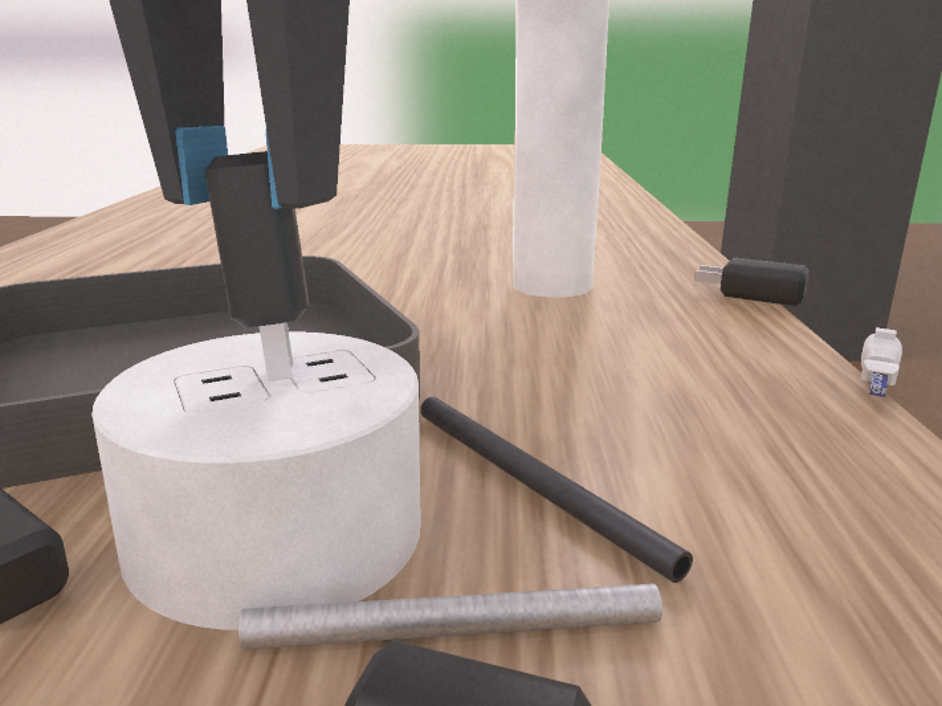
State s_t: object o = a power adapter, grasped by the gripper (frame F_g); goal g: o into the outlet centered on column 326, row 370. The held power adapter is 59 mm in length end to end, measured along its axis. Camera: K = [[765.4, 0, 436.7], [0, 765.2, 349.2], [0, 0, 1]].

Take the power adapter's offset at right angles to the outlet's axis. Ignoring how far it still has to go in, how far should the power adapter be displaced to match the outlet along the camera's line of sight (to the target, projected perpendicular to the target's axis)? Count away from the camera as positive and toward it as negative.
+3 mm
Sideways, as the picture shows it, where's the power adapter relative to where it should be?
Too far left
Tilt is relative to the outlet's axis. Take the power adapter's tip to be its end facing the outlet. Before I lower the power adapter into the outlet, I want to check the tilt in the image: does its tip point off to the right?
Yes
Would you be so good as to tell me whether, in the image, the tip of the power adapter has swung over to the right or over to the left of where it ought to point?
It has swung 4° over to the right.
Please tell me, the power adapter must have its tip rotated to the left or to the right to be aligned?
To the left.
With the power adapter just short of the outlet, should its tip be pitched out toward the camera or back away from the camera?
Back away from the camera
